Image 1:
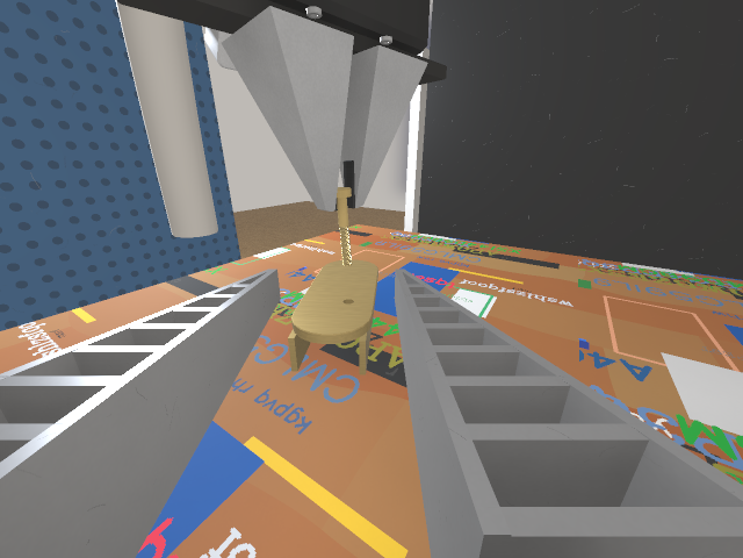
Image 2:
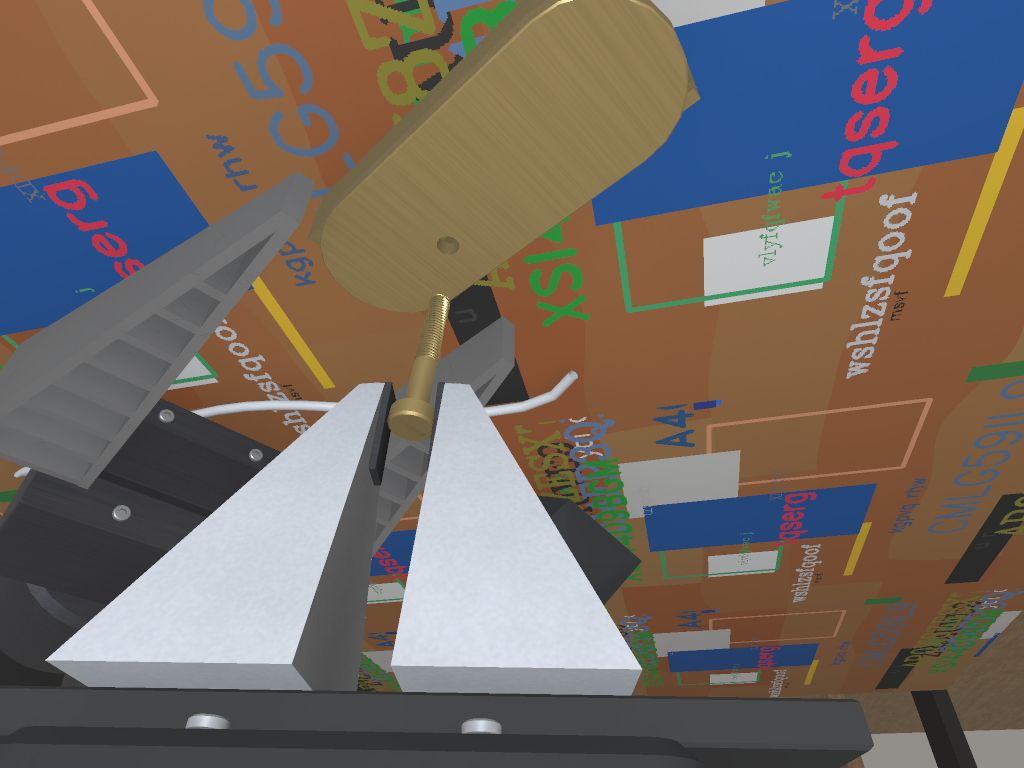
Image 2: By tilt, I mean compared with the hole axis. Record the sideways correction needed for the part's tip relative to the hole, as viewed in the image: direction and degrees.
Left, 4°
